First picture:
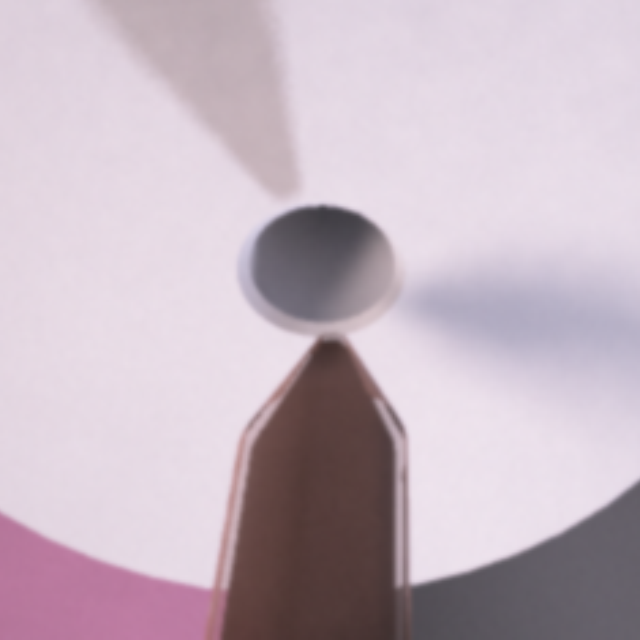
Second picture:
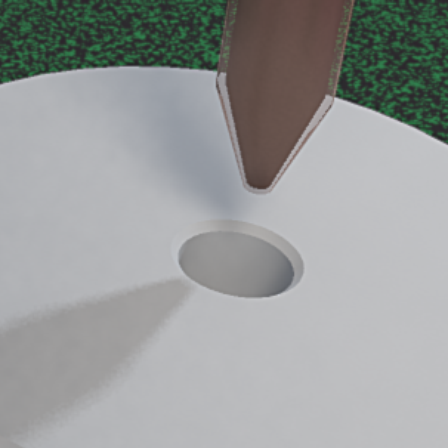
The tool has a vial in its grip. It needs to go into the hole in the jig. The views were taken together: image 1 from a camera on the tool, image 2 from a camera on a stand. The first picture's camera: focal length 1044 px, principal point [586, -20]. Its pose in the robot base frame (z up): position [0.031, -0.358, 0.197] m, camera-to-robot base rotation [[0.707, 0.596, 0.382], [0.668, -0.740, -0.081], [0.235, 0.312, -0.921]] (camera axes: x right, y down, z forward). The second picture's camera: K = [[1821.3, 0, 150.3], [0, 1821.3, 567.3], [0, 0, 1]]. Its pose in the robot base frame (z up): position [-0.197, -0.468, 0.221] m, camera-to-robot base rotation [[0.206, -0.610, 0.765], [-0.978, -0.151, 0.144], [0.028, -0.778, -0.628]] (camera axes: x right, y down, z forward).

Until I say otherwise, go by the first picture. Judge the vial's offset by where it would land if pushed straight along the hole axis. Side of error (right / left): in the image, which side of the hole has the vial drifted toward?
Right

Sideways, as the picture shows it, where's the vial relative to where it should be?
Too far right

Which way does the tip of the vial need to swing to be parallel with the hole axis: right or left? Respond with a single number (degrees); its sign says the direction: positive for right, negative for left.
4

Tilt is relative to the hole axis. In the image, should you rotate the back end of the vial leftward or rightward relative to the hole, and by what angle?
Leftward, 4°

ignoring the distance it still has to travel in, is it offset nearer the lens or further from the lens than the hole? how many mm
further from the lens, 3 mm

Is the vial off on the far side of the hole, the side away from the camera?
Yes
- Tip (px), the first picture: [331, 347]
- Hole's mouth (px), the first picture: [321, 271]
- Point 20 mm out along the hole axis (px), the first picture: [301, 369]
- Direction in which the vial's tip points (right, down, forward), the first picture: [-0.17, -0.38, 0.91]
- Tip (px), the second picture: [257, 187]
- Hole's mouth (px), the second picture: [237, 257]
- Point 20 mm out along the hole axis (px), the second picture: [258, 160]
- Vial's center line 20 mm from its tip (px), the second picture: [276, 81]
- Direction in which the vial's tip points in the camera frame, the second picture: [-0.12, 0.76, 0.64]
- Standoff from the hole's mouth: 0.012 m
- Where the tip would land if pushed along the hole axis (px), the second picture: [244, 246]
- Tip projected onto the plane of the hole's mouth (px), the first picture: [342, 289]
